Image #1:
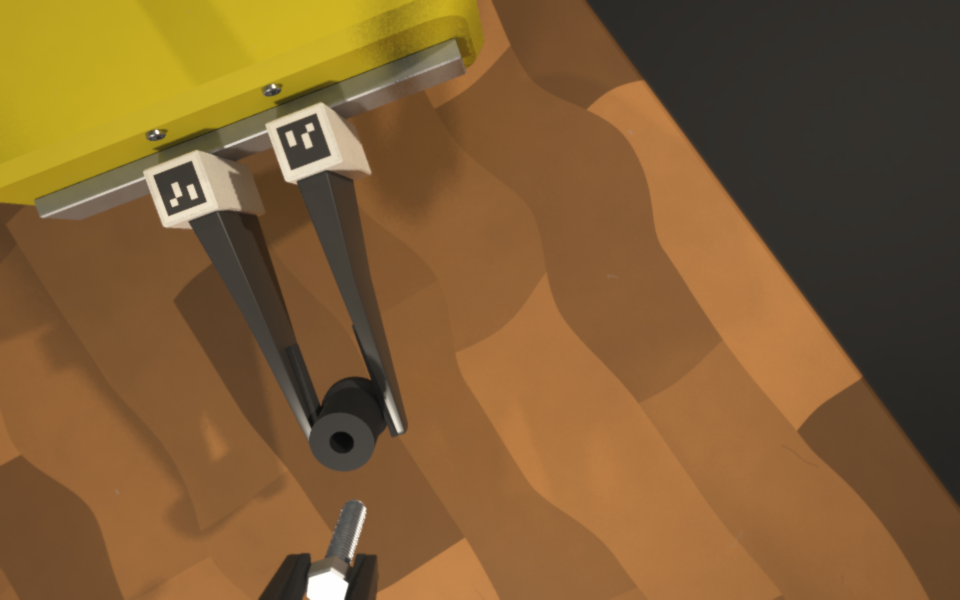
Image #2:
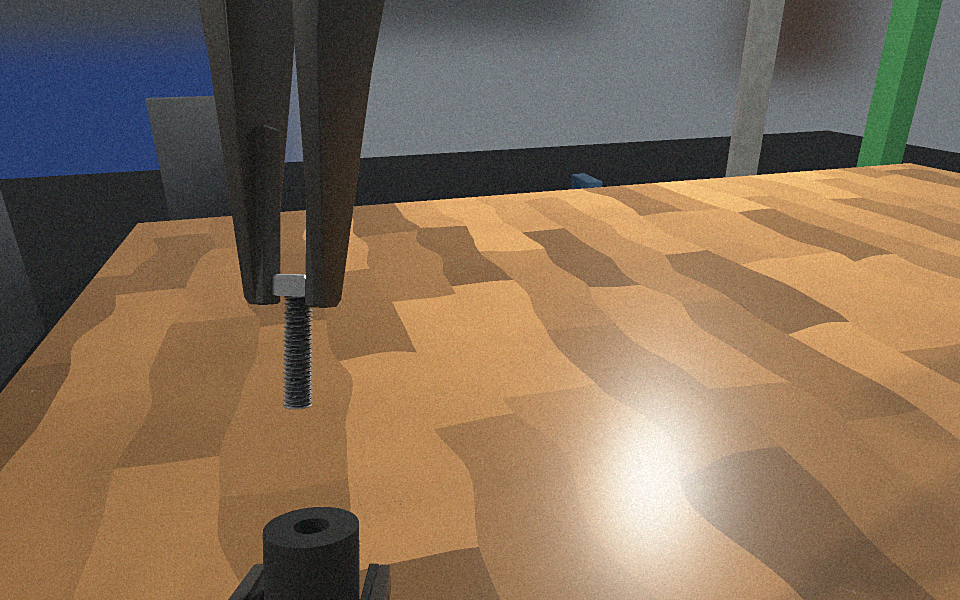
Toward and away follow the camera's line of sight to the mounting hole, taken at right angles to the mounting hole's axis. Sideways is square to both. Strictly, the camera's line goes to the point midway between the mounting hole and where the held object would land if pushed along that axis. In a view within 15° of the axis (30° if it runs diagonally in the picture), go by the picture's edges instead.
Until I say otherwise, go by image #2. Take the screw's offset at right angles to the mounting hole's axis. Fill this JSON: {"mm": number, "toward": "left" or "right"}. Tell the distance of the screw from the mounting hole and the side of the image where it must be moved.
{"mm": 2.4, "toward": "right"}
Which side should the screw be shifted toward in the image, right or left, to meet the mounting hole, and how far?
Right, 2.4 mm
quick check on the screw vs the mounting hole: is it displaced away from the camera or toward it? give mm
away from the camera, 9.8 mm
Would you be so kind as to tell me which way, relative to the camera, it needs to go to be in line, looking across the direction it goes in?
Toward the camera
